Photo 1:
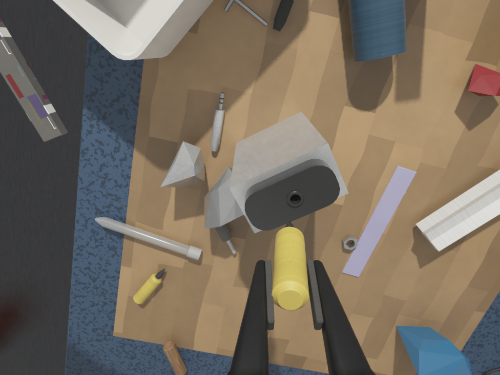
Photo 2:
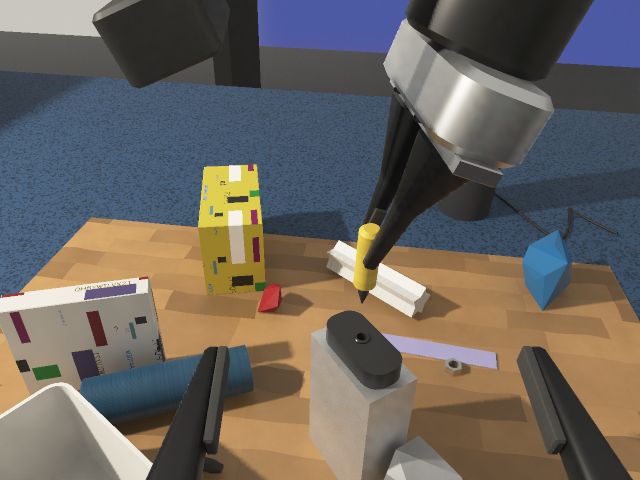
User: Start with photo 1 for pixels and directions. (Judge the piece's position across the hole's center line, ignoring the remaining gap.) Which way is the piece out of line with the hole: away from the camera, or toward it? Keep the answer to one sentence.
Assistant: It is out of line toward the camera.
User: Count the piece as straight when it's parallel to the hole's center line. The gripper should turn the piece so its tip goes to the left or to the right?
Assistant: So the tip goes to the left.
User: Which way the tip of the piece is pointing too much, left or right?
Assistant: It points too much to the right.
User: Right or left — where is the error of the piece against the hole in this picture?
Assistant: Left
